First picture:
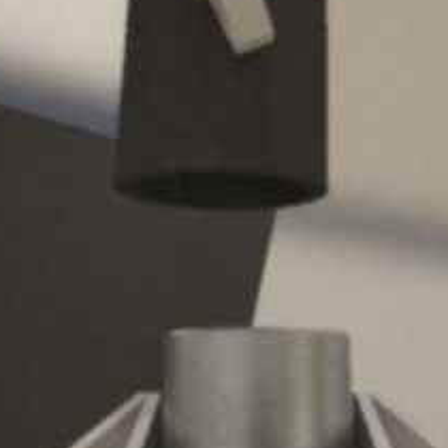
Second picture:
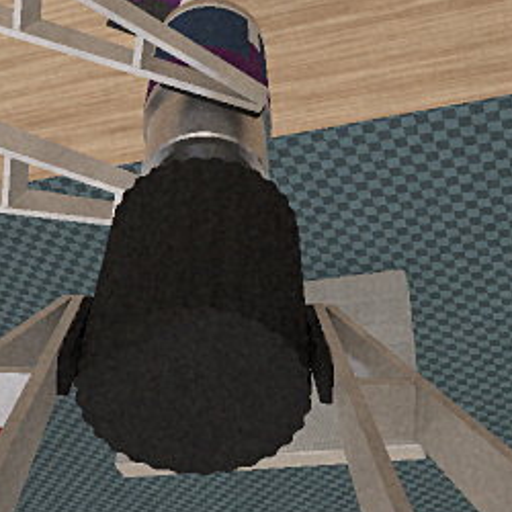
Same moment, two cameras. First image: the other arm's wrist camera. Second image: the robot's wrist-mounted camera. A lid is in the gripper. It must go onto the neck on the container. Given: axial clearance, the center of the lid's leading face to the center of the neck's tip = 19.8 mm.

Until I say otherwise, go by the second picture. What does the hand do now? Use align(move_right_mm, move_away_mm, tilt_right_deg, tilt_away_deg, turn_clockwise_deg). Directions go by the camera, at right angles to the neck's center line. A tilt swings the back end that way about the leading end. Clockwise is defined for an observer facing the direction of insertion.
align(-0.4, 5.3, 2, -1, 0)
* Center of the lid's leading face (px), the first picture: (221, 192)
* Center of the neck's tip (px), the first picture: (258, 333)
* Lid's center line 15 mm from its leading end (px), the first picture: (225, 94)
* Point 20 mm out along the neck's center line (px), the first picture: (258, 191)
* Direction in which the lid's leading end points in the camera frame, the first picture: [-0.01, 0.95, -0.31]
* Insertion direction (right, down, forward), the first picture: [0.01, 0.94, -0.34]
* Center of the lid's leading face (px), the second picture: (205, 234)
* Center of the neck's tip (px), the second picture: (204, 189)
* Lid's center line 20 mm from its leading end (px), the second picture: (198, 326)
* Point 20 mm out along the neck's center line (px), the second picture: (201, 260)
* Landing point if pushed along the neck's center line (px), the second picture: (207, 166)
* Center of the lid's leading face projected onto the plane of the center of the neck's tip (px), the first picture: (219, 333)
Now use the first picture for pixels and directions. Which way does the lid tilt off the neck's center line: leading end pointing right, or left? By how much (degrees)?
1° left
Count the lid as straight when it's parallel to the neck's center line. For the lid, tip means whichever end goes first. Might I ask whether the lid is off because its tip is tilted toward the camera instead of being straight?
No
